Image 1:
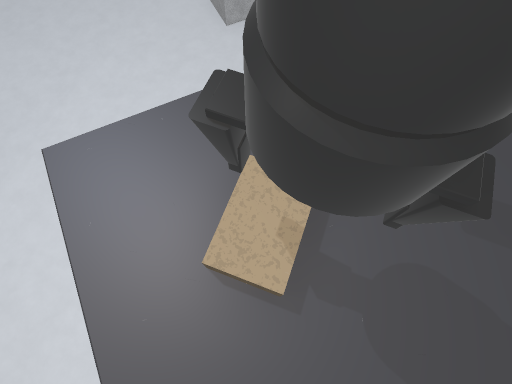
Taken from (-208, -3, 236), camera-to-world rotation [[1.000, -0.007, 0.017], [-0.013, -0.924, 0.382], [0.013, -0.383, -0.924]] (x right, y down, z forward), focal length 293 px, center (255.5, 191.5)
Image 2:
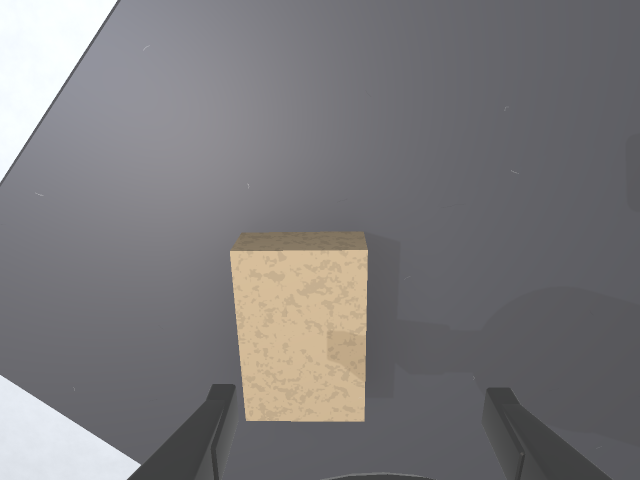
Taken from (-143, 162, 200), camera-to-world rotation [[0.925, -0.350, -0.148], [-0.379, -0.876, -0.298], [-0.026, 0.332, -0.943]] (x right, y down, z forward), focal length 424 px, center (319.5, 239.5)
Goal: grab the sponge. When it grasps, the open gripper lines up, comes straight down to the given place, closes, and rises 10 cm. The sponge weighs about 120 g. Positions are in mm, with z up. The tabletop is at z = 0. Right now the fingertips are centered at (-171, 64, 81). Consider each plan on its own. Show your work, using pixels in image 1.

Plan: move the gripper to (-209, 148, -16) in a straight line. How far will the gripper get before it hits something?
Path of the gripper's tip: (313, 186) to (248, 148)
Height above the table: 81 mm to -16 mm
After 77 mm, a finger hits the sponge at (315, 183).
Answer: About 77 mm

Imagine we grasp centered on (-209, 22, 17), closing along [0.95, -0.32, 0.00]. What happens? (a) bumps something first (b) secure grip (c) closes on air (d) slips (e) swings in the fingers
Open fingertips: (195, 257) and (305, 293)
Their height above the table: 17 mm
Way in: clear.
The fingers overlap it by 9 mm from their tips.
Width at the pads: 60 mm
Once gripped, the pads press on it head-on.
Weight: about 120 g
Center of mass: (264, 223), 43 mm horizontally from the middle of where it's gripped
The pads can hold that.
Answer: b
